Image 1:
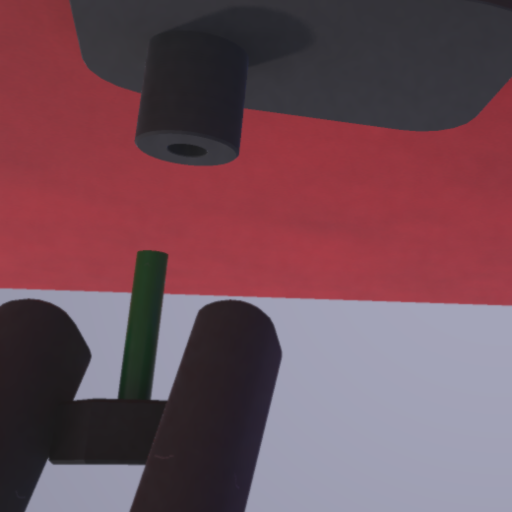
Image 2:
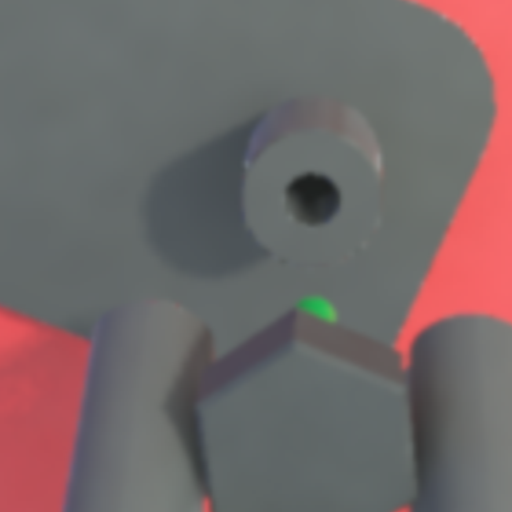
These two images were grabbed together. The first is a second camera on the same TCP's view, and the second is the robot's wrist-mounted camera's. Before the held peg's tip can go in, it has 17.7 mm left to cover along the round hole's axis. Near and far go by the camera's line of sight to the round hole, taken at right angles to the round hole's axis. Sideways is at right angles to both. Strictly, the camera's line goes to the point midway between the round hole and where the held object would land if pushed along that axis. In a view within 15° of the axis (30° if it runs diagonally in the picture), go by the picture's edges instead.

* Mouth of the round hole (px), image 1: (187, 150)
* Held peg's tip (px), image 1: (152, 253)
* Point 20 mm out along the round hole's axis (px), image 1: (172, 278)
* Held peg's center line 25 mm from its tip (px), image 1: (129, 438)
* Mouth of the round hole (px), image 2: (311, 199)
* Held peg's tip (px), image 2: (313, 318)
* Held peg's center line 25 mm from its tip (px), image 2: (307, 436)
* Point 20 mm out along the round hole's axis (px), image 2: (309, 260)
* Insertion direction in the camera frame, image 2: [0.03, -0.23, 0.97]
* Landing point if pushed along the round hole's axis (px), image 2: (315, 258)
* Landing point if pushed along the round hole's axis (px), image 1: (167, 135)
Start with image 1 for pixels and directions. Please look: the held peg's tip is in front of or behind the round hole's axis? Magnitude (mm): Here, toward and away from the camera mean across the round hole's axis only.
In front, 5.7 mm
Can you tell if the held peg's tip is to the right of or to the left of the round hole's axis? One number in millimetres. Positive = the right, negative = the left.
-3.0
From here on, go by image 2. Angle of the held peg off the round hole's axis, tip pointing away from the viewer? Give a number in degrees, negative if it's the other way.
-0.6
